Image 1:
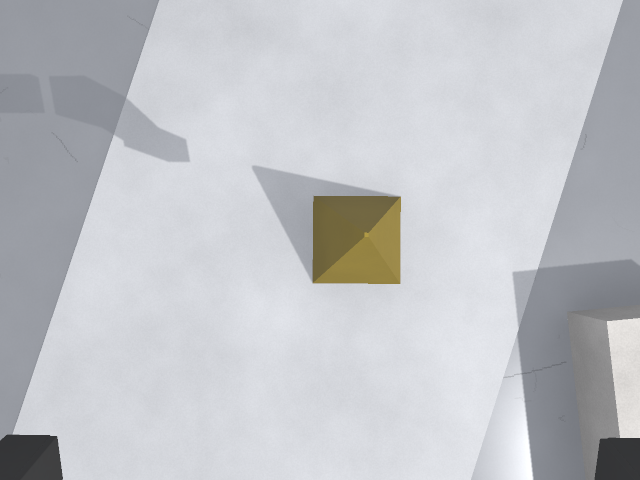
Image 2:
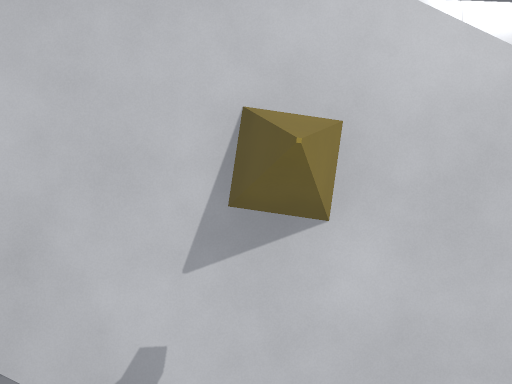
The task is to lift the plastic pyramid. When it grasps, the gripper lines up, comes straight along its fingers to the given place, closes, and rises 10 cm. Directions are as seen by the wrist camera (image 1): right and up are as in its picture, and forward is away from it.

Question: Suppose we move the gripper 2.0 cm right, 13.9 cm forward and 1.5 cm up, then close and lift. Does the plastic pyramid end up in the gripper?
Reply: No

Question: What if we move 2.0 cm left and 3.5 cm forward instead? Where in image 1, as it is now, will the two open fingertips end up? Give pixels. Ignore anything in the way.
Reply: (49, 401) and (445, 402)

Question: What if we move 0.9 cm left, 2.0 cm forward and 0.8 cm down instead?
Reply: (66, 455) and (510, 458)

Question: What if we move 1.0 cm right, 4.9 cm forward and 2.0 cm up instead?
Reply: (180, 317) and (542, 318)

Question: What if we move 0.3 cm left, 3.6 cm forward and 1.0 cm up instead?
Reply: (116, 362) and (510, 363)
